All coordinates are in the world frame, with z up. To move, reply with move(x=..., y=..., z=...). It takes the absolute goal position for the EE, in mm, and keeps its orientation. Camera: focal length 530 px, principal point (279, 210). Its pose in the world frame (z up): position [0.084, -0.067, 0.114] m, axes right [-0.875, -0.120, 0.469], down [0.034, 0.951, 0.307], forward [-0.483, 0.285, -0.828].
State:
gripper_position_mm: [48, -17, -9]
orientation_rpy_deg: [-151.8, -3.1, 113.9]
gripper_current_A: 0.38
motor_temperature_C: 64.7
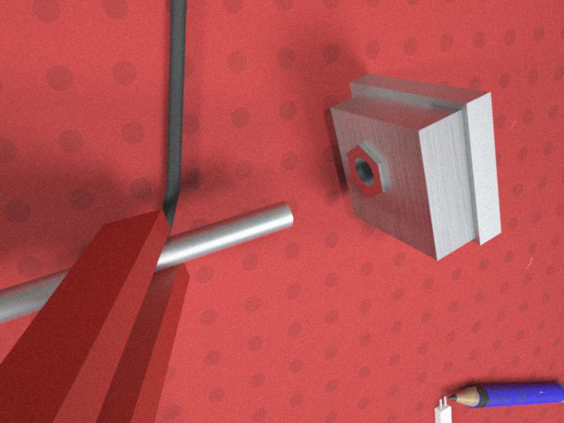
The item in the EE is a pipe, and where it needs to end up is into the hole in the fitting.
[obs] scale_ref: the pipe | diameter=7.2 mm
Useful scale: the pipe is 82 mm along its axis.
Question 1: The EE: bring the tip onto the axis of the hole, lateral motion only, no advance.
move(x=48, y=-18, z=-9)
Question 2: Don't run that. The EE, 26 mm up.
move(x=48, y=-17, z=17)
